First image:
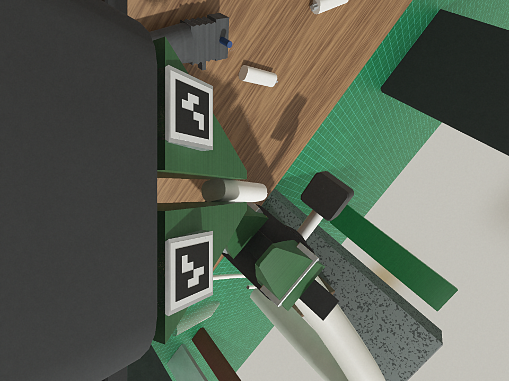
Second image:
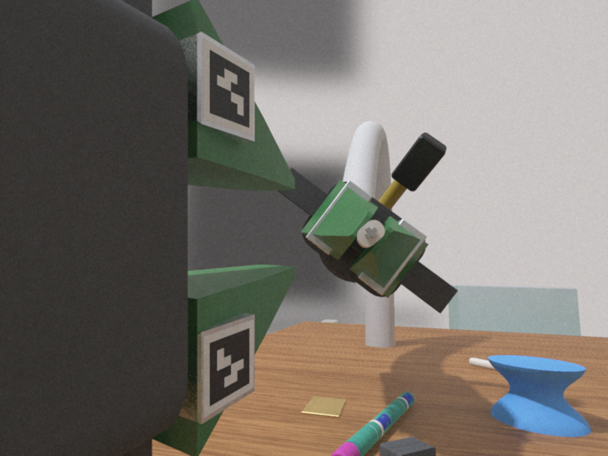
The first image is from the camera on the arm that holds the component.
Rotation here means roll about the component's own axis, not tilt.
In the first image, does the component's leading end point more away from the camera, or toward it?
away
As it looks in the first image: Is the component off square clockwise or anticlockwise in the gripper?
anticlockwise
